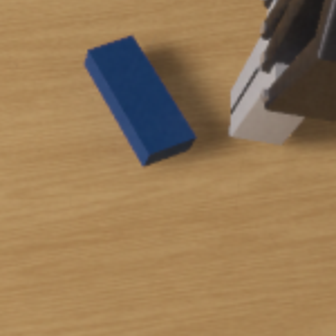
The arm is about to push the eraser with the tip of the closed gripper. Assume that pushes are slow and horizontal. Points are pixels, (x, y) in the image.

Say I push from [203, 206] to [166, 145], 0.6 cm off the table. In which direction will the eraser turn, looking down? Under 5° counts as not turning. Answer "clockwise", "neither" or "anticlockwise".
neither
